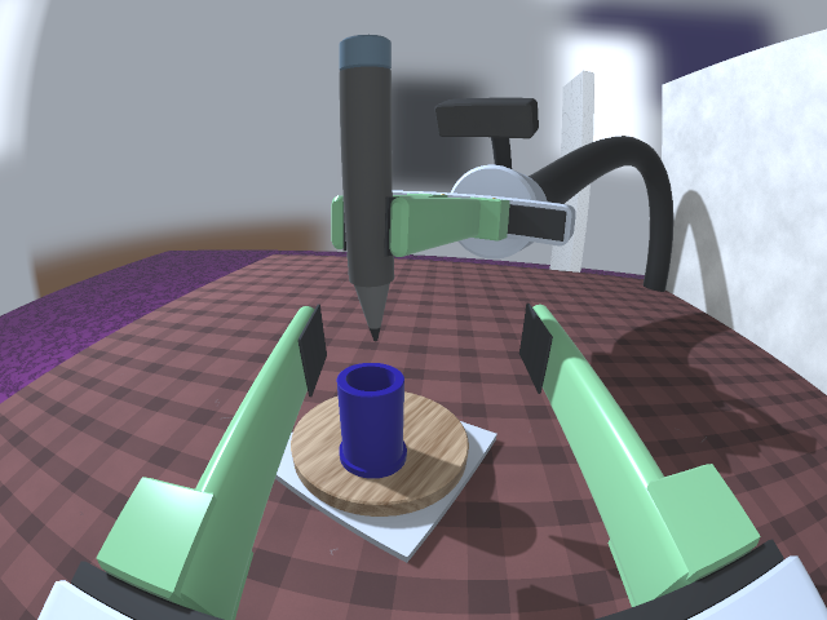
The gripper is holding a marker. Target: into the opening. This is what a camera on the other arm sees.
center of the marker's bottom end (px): (375, 340)
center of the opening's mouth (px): (370, 378)
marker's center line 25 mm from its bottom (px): (372, 287)
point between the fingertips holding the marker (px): (363, 225)
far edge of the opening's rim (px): (370, 366)
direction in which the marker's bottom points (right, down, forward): [0.00, 0.89, 0.46]
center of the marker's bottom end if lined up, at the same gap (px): (370, 343)
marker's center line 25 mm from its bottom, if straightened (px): (375, 284)
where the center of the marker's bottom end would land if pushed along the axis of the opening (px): (376, 374)
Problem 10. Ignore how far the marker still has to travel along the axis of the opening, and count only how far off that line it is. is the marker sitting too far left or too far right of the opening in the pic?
too far right
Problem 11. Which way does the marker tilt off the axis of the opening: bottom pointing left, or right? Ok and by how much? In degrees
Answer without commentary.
3° right
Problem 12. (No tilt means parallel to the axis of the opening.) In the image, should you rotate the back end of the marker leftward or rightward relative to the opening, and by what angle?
Rightward, 3°
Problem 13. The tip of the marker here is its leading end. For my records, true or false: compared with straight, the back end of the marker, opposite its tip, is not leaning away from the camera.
True
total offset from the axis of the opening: 4 mm
